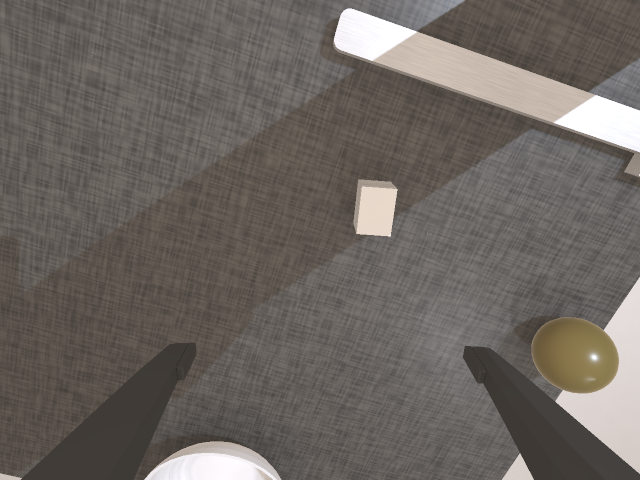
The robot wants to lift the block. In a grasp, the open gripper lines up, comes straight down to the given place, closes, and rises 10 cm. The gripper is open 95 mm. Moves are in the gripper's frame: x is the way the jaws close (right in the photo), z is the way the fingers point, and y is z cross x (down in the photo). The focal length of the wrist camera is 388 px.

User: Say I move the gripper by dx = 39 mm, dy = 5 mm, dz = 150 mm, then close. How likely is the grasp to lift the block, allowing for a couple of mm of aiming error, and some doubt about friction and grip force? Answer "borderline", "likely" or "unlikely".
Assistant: borderline

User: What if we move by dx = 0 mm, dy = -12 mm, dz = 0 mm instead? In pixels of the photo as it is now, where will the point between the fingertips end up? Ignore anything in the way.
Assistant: (331, 319)

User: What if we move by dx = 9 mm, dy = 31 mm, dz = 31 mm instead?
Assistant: (345, 366)

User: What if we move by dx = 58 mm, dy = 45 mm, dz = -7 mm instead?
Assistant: (481, 462)
